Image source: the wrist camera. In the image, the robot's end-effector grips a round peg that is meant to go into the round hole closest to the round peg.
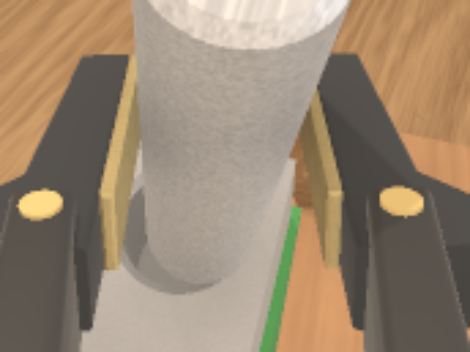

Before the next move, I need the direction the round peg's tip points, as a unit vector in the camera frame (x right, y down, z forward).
[-0.06, 0.50, 0.86]
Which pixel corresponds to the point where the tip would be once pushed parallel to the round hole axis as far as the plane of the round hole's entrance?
(201, 232)
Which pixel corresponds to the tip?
(201, 229)
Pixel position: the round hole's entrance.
(181, 223)
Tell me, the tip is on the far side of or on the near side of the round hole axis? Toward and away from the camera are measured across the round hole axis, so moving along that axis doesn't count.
Near side
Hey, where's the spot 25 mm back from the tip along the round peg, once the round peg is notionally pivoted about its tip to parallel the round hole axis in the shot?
(194, 185)
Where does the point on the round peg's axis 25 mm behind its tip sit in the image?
(206, 195)
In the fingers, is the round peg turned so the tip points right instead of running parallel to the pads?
No
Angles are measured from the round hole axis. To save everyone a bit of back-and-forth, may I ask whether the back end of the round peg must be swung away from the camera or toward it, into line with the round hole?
Away
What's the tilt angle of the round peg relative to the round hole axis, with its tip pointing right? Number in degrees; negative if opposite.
-4
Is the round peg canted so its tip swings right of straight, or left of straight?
Left
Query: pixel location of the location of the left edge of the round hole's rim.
(121, 235)
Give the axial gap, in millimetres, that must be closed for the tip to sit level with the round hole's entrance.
2 mm
